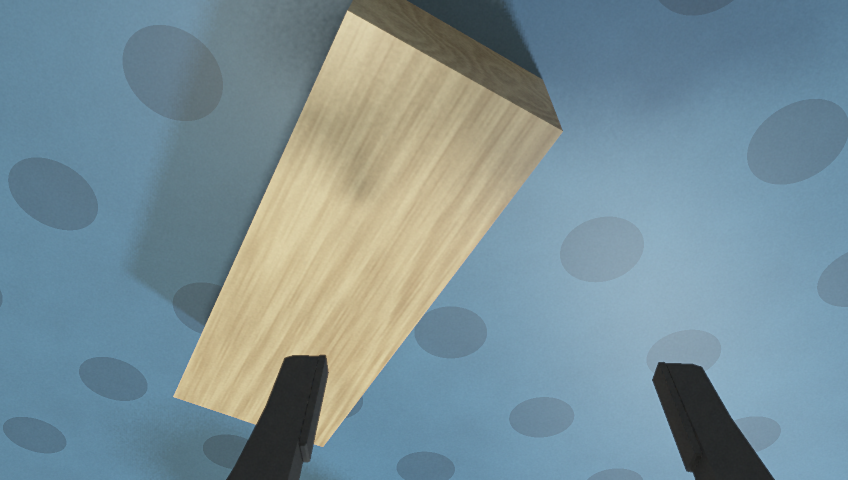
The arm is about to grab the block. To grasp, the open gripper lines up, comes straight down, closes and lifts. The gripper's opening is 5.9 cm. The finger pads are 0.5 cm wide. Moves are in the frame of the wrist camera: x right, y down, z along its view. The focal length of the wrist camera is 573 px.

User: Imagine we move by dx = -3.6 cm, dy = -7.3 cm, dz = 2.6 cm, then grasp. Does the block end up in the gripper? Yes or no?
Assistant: No
